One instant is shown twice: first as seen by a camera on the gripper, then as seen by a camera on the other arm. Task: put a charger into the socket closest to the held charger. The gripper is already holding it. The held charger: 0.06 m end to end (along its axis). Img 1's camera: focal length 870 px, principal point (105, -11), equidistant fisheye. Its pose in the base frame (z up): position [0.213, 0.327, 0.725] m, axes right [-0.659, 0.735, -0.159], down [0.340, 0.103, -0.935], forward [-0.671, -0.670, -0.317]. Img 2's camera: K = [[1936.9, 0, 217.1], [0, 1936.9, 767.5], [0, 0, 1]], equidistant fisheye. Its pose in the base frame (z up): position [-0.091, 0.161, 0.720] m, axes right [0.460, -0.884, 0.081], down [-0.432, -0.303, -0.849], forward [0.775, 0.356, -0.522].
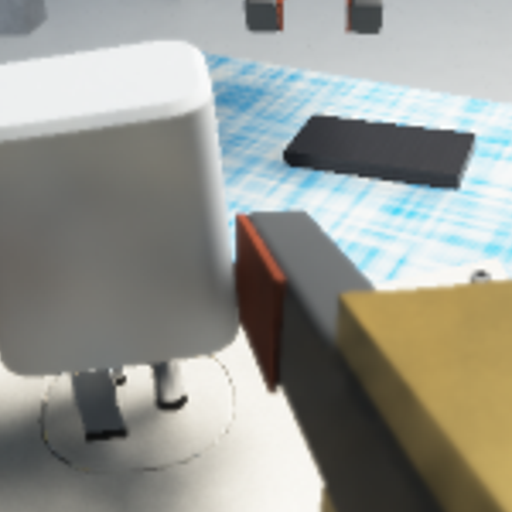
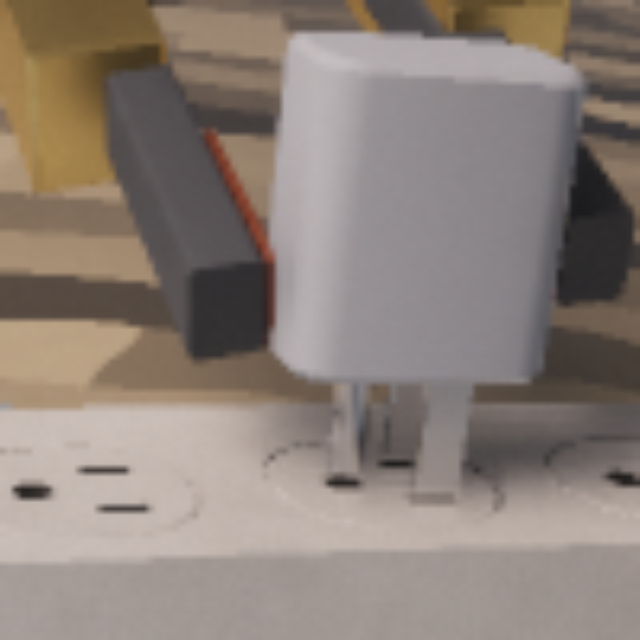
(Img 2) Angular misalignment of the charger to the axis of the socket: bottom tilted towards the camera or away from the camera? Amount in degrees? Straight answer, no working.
Towards, 0.1°
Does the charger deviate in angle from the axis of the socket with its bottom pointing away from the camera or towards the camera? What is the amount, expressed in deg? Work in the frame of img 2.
Towards, 0.1°
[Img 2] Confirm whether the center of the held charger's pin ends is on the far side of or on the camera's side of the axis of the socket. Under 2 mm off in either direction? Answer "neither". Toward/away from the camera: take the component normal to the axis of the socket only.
neither
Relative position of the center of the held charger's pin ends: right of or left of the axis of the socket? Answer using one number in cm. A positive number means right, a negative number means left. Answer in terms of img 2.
0.0
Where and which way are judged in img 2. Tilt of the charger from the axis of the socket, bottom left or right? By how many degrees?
Left, 0.2°
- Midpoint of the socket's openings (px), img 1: (136, 404)
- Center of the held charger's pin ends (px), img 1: (135, 398)
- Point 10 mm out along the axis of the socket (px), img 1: (127, 363)
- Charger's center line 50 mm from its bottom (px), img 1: (82, 145)
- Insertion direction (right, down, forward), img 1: [0.16, 0.93, 0.32]
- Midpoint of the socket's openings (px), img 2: (383, 482)
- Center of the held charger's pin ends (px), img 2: (384, 471)
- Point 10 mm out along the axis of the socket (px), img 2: (391, 415)
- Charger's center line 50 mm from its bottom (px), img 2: (429, 121)
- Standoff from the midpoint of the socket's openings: 0.2 cm
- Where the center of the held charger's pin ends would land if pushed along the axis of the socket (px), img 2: (383, 482)
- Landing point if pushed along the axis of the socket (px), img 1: (136, 404)
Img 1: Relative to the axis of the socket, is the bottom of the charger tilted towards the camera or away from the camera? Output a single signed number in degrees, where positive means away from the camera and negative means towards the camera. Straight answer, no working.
0.0
